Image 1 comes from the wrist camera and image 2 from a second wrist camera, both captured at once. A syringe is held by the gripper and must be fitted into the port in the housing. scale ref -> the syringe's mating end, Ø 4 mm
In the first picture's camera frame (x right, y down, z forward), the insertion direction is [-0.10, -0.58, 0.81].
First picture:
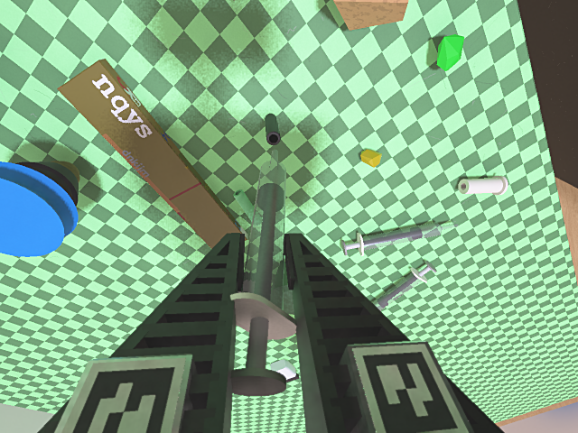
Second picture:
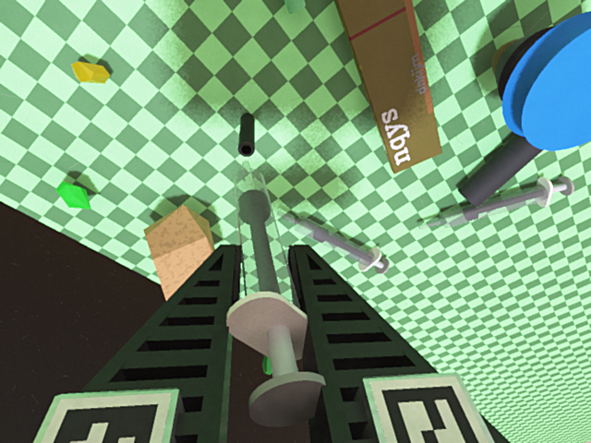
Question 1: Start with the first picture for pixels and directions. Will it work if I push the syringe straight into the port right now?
No. Tilt the syringe's tail end 7 degrees right and 6 degrees to the near side, pivoting on its leading end. Move the syringe 1.3 mm to the near side. Then push it straight in.
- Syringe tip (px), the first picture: (275, 152)
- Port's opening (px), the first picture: (273, 138)
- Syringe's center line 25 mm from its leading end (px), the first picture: (272, 180)
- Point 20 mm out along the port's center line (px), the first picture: (275, 152)
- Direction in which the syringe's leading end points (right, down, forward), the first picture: [0.00, -0.67, 0.75]
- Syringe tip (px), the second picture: (245, 163)
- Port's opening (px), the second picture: (246, 150)
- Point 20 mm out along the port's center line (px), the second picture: (245, 171)
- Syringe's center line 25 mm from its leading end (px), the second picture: (250, 190)
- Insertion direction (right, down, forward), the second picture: [-0.10, -0.64, 0.76]
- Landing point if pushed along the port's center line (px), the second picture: (246, 147)
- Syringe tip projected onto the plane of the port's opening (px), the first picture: (273, 141)
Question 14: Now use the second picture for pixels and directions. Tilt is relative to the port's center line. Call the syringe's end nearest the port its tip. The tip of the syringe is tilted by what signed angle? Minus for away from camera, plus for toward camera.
-7°
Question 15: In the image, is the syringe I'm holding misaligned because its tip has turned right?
No
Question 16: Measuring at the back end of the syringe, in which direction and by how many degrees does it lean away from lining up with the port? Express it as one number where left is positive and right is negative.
-5°
